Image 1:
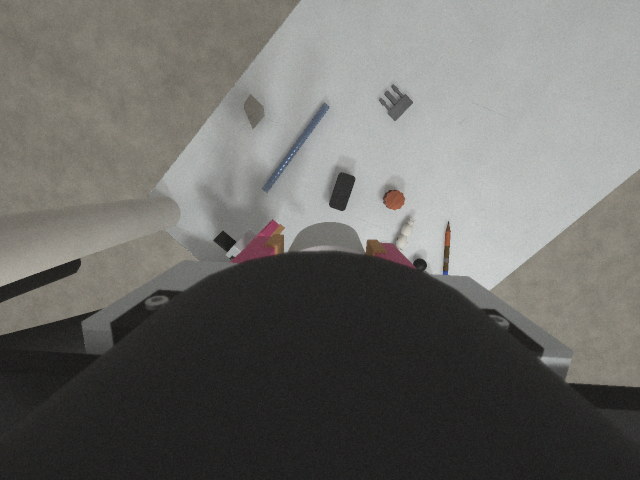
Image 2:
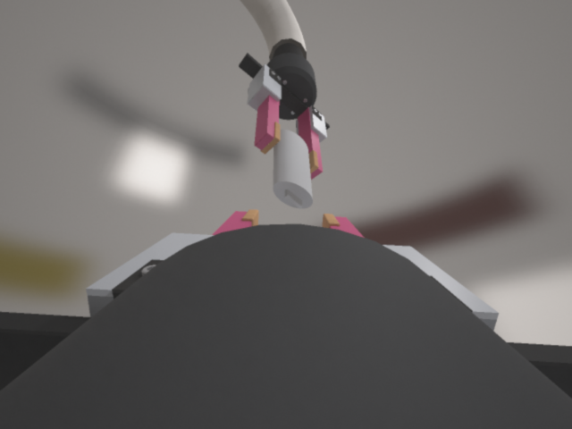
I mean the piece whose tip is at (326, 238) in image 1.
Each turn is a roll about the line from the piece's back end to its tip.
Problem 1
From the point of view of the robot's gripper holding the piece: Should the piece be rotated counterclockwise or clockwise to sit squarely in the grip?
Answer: Clockwise
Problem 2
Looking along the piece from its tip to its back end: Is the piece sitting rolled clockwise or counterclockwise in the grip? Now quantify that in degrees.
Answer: Clockwise, 10°
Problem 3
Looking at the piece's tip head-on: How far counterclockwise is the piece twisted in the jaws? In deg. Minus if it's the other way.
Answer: -10
